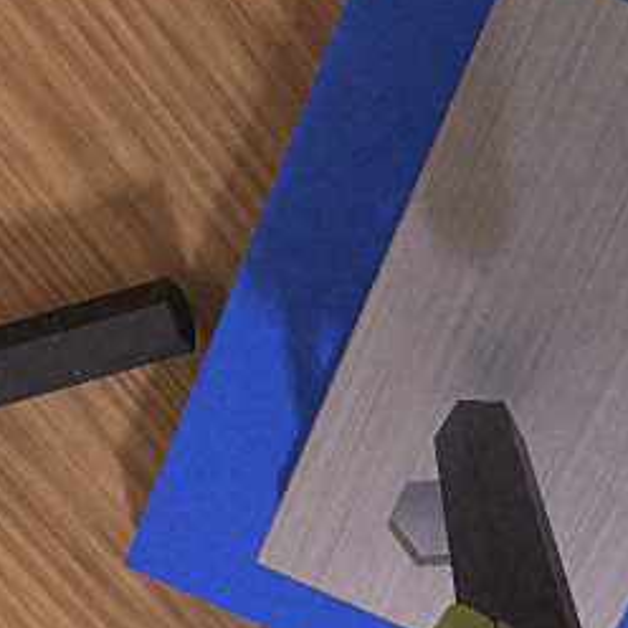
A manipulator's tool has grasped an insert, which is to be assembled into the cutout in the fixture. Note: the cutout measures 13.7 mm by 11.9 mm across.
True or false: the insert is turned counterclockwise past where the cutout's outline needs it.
False
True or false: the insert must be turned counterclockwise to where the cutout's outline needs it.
True
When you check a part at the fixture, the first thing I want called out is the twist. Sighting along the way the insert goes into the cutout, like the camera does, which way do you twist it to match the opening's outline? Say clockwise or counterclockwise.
counterclockwise
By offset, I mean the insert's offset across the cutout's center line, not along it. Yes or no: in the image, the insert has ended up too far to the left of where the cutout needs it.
No
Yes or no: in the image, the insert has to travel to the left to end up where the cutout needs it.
Yes
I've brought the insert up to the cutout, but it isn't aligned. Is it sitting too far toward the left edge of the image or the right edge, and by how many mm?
The right edge, 3.2 mm
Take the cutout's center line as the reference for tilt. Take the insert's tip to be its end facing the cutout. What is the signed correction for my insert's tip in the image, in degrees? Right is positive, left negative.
7°
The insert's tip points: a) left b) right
a
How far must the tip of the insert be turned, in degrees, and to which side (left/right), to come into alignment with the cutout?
7 degrees, right
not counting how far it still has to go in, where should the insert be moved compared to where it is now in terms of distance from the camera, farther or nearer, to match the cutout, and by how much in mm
farther, 17.5 mm
